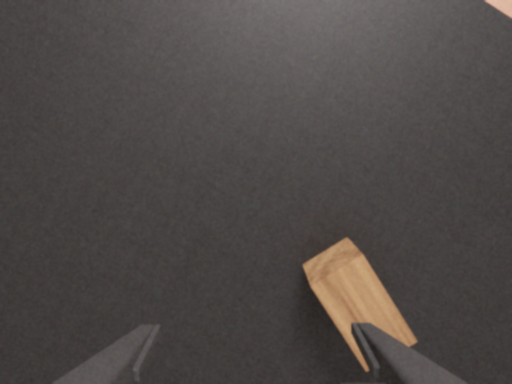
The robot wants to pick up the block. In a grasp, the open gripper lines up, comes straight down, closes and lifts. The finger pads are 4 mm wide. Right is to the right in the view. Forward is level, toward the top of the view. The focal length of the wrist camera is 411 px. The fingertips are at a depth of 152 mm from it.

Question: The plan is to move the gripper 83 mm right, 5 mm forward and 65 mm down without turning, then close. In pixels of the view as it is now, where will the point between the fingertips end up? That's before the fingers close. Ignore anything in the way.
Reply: (412, 261)

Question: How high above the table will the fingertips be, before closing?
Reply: 18 mm

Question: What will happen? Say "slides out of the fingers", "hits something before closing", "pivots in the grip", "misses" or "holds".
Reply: hits something before closing

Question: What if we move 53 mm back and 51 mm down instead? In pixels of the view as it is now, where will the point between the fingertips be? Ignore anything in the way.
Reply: (255, 380)

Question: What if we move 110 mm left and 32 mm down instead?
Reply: (9, 295)

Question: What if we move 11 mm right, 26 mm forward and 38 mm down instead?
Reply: (279, 234)

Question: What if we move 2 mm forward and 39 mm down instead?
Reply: (255, 284)

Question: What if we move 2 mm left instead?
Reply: (249, 328)

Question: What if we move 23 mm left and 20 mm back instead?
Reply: (194, 379)

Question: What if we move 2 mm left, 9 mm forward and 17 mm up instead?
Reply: (250, 326)

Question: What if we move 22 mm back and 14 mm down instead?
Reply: (255, 363)
